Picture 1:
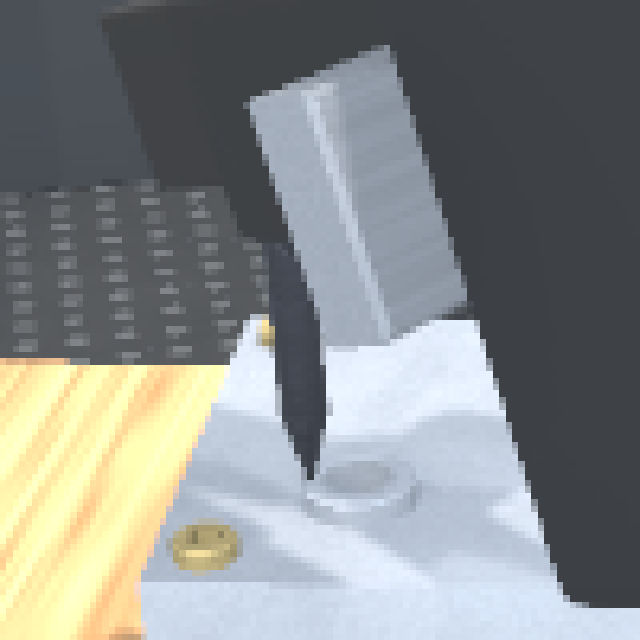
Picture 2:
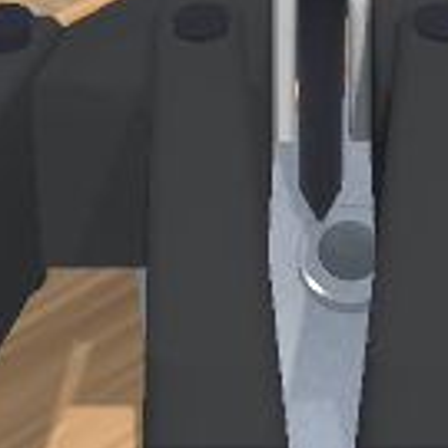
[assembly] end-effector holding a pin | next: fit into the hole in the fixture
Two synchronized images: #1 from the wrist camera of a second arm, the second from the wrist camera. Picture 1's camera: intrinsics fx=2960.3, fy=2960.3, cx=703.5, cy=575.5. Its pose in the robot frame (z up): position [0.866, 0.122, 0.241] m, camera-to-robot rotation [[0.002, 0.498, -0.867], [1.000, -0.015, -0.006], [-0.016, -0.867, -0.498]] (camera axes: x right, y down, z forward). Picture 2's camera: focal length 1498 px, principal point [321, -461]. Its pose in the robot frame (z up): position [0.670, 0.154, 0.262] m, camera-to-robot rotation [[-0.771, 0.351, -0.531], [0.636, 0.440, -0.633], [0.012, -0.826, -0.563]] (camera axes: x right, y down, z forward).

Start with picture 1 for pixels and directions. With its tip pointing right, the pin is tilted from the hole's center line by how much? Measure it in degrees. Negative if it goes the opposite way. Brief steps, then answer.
Tip at [310, 478]
20 mm back along its center line: [292, 292]
If it were straight, that would be at [293, 292]
The difference has a component of 0.9 px left
At about 10.61 px/mm, that's 0.9 / 10.61 = 0.1 mm
Its top leans asin(0.1 / 20) = 0° that way
=> 0
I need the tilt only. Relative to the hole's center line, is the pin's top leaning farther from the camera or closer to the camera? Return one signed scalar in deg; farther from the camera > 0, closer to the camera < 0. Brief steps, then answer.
If it were straight, the pin would be seen about 62° from end-on
It's seen about 62° from end-on
Its top leans 62 - 62 = 0°
=> 0
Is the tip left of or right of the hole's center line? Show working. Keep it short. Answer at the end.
Tip at [310, 478], hole at [358, 477]
Gap along the axis ≈ 0.2 mm
Pushed straight in, it lands at [310, 479]
Its miss has a component of 48.0 px left
Scale that way ≈ 10.23 px/mm
Offset = 48.0 / 10.23 = 4.7 mm
=> Left
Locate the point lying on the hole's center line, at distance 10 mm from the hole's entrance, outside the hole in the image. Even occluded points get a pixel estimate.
[351, 386]
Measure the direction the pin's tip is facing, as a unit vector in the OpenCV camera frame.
[0.02, 0.86, 0.50]
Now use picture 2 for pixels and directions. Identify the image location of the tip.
[320, 220]
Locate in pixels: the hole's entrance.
[349, 250]
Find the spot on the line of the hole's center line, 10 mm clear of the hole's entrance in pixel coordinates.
[351, 198]
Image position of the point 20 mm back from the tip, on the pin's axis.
[321, 112]
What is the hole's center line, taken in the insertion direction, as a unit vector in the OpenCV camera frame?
[-0.01, 0.83, 0.56]
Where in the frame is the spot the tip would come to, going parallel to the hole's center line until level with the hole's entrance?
[320, 220]
